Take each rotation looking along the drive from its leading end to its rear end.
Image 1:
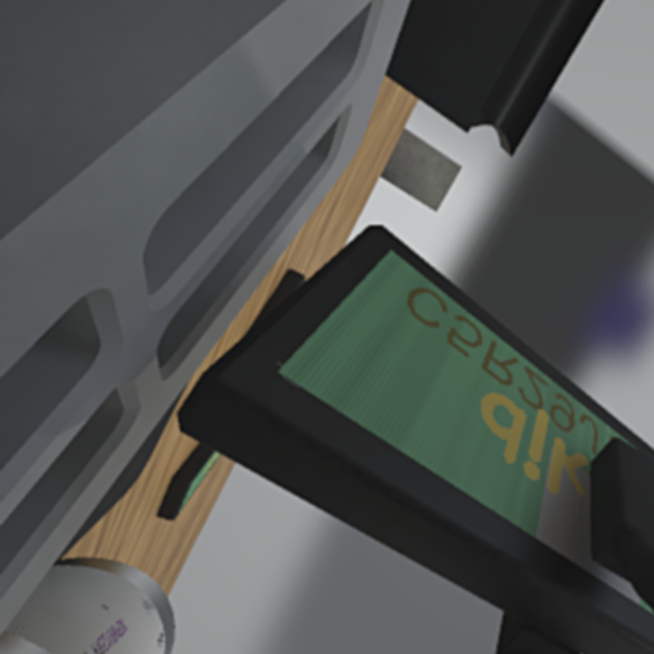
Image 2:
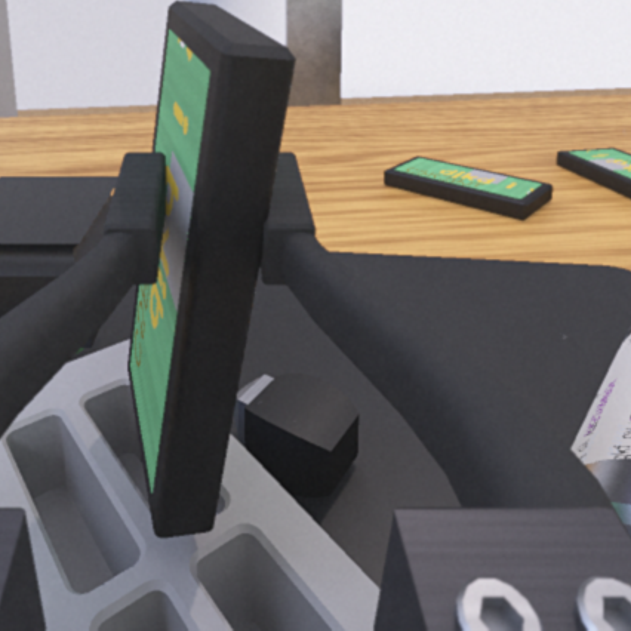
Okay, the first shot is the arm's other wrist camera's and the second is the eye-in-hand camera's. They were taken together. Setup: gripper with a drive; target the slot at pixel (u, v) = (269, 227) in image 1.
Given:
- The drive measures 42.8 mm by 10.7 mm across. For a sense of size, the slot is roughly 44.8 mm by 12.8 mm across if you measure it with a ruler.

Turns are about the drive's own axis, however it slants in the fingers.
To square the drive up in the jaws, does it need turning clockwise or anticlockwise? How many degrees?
Anticlockwise, 14°
